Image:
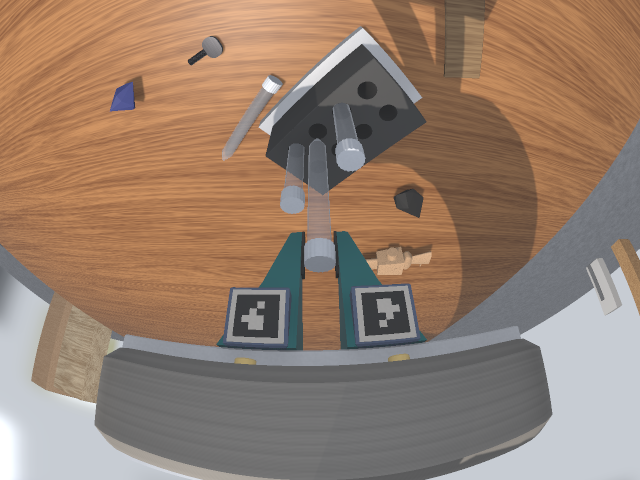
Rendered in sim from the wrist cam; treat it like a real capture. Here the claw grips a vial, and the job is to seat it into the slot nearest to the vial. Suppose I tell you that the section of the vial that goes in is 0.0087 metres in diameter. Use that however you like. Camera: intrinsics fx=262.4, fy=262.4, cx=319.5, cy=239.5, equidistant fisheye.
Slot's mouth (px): (317, 131)
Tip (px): (317, 139)
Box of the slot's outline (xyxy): [308, 123, 327, 139]
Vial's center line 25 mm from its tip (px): (317, 168)
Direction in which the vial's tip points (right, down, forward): [-0.02, -0.81, 0.59]
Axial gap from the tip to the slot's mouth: 0.1 mm
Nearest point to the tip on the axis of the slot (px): (317, 131)
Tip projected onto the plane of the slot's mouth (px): (317, 139)
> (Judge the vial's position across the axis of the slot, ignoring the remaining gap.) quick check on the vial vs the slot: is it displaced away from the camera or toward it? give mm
away from the camera, 5.2 mm
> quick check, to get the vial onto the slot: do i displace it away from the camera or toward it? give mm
toward the camera, 5.2 mm
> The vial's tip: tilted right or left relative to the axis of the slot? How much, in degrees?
0°
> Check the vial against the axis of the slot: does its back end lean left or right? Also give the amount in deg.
0°
